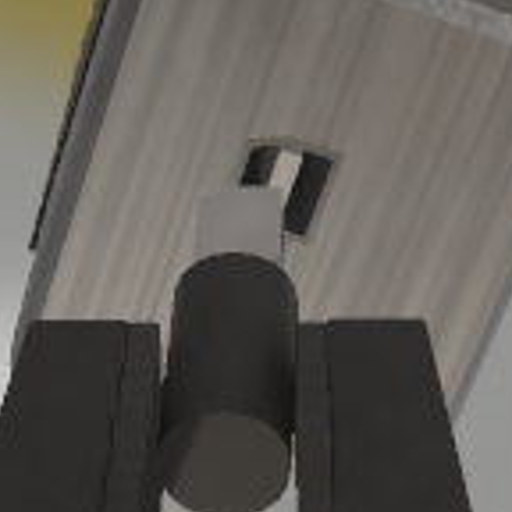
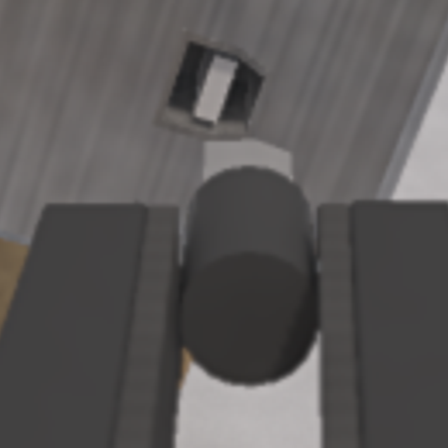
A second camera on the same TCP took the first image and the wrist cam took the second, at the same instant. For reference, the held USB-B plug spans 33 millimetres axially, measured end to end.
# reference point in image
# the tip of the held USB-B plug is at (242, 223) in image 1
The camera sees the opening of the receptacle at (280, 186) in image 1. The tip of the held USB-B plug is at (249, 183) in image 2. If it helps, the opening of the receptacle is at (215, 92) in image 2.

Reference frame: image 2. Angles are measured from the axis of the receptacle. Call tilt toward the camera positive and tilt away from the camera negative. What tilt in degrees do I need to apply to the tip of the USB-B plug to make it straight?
+9°

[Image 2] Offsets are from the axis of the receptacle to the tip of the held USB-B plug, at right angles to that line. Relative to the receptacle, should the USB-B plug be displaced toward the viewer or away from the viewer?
Toward the viewer

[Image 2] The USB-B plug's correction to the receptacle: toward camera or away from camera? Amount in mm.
Toward camera, 2.2 mm.

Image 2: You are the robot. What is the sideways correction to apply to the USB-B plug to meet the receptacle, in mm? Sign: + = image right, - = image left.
-3.6 mm

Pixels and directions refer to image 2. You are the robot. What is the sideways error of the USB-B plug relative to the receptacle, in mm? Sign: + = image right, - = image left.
+3.6 mm

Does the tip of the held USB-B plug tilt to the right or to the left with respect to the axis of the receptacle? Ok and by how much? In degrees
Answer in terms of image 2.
Left, 1°

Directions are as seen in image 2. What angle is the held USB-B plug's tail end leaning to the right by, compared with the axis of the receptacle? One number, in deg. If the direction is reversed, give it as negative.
1

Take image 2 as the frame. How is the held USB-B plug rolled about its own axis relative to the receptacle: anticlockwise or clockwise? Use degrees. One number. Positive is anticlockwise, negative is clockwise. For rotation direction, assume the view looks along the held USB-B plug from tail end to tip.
19

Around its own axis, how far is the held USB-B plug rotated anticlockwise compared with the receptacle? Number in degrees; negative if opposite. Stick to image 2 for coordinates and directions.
19
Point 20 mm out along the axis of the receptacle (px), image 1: (281, 278)
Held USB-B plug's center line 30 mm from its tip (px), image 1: (226, 440)
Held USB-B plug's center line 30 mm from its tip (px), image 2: (249, 305)
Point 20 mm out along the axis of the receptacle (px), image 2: (206, 189)
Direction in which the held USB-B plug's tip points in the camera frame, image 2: [-0.05, -0.34, 0.94]
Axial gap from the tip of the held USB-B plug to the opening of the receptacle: 13.9 mm
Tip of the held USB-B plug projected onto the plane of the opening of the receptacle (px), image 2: (252, 117)
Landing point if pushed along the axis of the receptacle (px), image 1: (244, 162)
